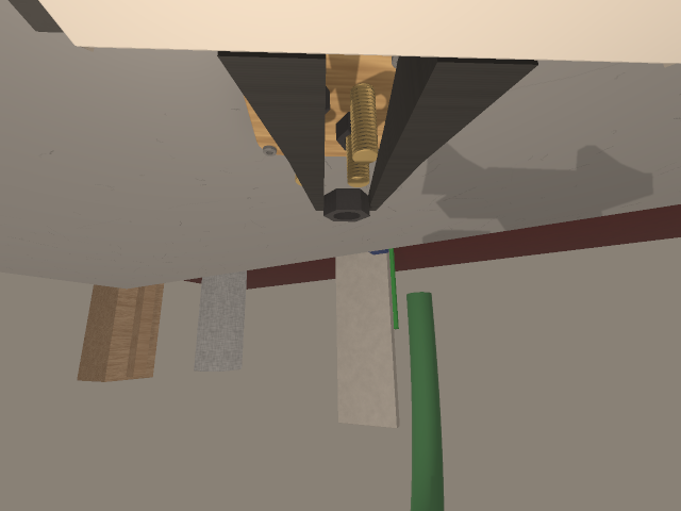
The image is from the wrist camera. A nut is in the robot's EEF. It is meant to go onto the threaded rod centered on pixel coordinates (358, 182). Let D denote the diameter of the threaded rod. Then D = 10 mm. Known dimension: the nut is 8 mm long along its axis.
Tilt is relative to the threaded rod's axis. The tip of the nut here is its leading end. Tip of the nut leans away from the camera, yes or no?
No

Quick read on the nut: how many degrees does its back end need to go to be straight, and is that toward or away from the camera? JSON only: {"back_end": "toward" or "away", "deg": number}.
{"back_end": "toward", "deg": 5}

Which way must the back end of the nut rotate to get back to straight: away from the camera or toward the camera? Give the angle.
Toward the camera, 5°

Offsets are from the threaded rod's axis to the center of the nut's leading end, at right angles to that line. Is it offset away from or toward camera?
Toward

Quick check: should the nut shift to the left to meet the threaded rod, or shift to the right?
It should shift to the right.

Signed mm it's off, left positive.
5 mm
